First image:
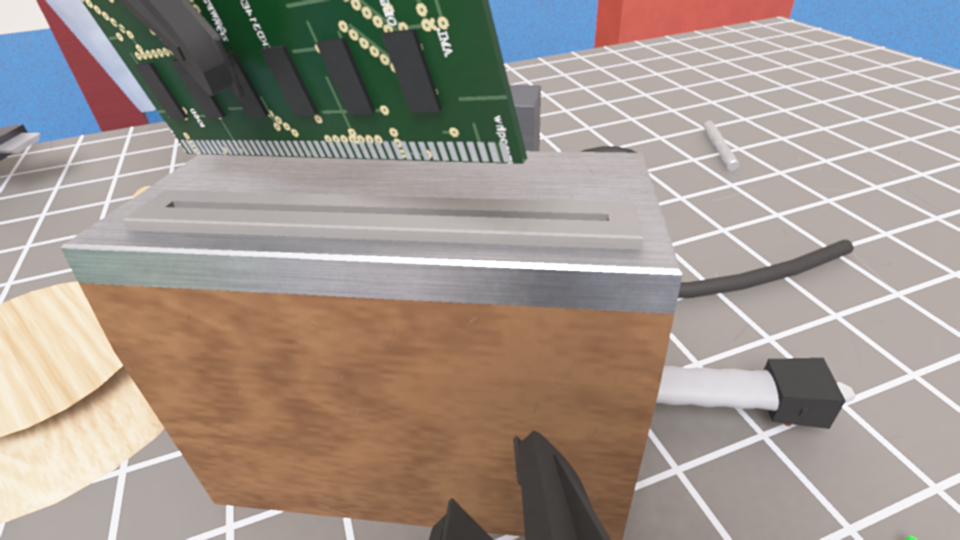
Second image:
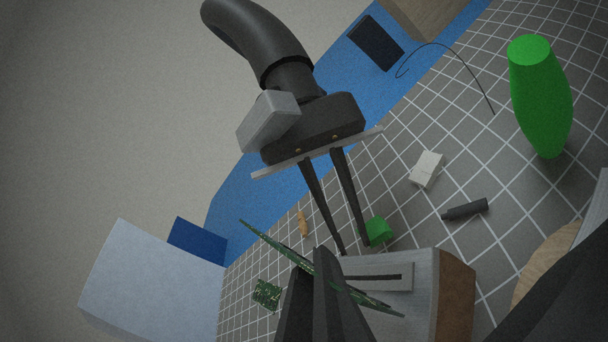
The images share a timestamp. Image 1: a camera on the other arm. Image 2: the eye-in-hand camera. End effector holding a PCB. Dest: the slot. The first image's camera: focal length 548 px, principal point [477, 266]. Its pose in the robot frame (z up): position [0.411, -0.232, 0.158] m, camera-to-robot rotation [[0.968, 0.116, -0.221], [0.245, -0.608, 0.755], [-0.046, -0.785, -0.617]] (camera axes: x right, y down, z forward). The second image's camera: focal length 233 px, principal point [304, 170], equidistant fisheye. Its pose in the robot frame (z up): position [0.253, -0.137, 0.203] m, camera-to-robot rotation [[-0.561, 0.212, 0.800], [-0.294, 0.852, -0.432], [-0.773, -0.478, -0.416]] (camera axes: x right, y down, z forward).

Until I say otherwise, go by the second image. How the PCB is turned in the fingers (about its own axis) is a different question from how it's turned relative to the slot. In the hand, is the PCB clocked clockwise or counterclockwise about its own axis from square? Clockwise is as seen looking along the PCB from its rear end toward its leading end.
counterclockwise
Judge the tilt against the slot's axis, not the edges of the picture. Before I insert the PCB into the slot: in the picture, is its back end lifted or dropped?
Lifted
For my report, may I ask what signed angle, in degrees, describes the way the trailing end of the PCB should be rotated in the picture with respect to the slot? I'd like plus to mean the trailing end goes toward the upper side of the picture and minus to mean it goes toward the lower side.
-10°
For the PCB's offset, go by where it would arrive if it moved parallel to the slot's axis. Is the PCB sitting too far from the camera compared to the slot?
No
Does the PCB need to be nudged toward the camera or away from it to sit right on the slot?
Away from it
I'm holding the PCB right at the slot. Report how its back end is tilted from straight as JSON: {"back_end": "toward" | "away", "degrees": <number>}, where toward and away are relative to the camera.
{"back_end": "toward", "degrees": 12}
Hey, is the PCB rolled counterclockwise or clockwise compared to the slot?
clockwise
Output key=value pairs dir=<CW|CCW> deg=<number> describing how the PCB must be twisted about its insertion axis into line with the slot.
dir=CCW deg=22
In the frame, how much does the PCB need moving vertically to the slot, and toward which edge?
1.0 mm, toward the top edge
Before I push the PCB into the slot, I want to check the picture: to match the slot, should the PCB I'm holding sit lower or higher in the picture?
higher
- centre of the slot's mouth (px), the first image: [376, 210]
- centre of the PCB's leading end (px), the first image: [321, 156]
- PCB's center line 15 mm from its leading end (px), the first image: [285, 86]
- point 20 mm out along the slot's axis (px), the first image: [362, 115]
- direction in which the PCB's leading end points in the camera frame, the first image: [0.27, 0.74, 0.62]
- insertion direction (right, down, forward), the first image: [0.03, 0.84, 0.54]
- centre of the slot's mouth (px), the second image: [336, 277]
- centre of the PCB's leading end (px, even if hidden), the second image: [336, 279]
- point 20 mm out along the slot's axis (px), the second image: [312, 273]
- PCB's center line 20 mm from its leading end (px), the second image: [315, 269]
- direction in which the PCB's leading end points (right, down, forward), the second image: [0.61, 0.58, 0.54]
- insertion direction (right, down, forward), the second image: [0.79, 0.40, 0.47]
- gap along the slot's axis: 10.9 mm
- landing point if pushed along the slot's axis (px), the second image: [348, 281]
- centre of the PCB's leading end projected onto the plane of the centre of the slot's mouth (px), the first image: [330, 204]
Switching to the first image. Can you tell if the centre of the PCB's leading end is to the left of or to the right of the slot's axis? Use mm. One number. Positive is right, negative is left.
-9.1
